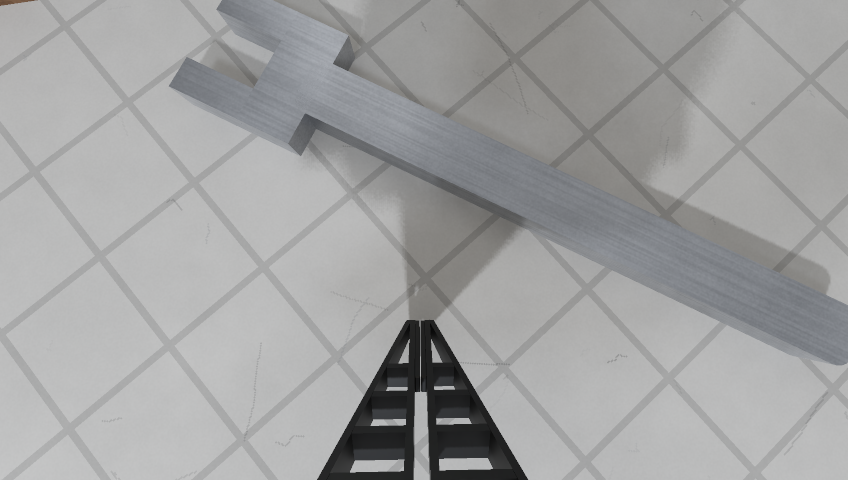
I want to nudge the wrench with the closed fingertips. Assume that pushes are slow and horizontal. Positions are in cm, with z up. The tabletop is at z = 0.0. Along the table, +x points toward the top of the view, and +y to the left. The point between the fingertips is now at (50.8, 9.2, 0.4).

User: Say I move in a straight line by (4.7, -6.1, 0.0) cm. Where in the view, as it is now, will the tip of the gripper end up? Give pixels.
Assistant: (600, 182)

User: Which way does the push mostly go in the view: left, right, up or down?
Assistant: right

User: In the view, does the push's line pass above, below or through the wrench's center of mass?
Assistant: Below it

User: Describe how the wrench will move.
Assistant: It slides, and turns counterclockwise by about 15° (seen from above).

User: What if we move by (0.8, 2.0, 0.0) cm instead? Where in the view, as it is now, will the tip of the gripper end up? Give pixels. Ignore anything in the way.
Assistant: (358, 301)

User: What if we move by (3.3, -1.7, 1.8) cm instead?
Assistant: (484, 214)
